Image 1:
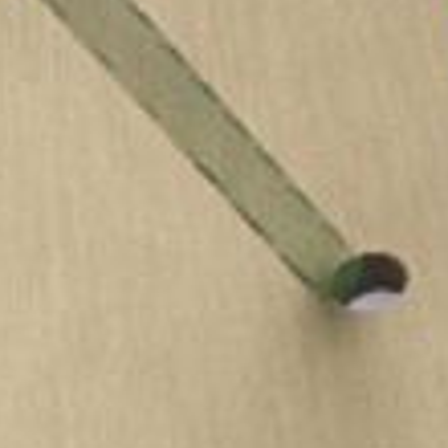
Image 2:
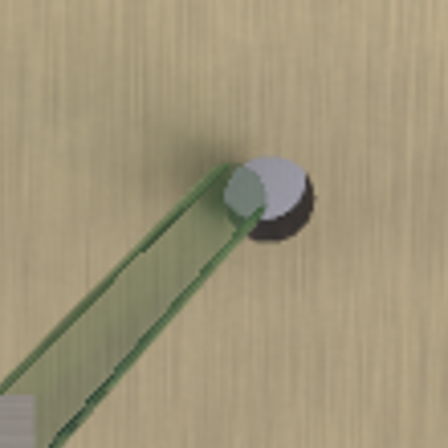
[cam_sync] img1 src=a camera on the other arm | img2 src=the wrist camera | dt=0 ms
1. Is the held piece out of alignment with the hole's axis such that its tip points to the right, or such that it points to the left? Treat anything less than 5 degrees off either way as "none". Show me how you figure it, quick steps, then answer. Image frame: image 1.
Tip at x=335, y=274
30 mm back along its center line: x=157, y=77
If it were straight, that would be at x=283, y=30
The difference has a component of 133.8 px to the left
At about 12.19 px/mm, that's 133.8 / 12.19 = 11.0 mm
Its tail end leans asin(11.0 / 30) = 22° that way, so its tip points to the right
Final answer: Right

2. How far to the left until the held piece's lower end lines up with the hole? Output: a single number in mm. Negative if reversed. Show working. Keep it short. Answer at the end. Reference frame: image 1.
Tip at x=335, y=274, hole at x=369, y=280
Gap along the axis ≈ 1.1 mm
Pushed straight in, it lands at x=337, y=282
Its miss has a component of 32.4 px to the left
Scale that way ≈ 11.11 px/mm
Offset = 32.4 / 11.11 = 2.9 mm
Final answer: -2.9

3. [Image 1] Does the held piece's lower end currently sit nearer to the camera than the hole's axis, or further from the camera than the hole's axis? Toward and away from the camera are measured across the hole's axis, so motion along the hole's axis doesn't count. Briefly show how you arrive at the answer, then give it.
Image 1: tip at x=335, y=274, hole at x=369, y=280
Image 2: tip at x=233, y=196, hole at x=269, y=199
Let g be the gap along the axis, d the offset away from image 1's camera, and s the offset to the right in image 1
s ≈ -2.9 mm
In image 1 it looks 1.2 mm out along the axis: 0.68 g + 0.73 d + 0.01 s = 1.2
In image 2 it looks -1.1 mm out along the axis: 0.34 g - 0.89 d + 0.31 s = -1.1
Solving: g = 1.1 mm, d = 0.6 mm
Final answer: Further
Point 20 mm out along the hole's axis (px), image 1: x=338, y=123
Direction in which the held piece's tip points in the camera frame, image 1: [0.45, 0.62, 0.64]
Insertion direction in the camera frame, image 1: [0.10, 0.75, 0.65]
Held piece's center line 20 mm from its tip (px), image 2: x=152, y=283
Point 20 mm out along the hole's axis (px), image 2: x=300, y=292
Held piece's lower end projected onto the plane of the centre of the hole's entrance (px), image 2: x=231, y=192
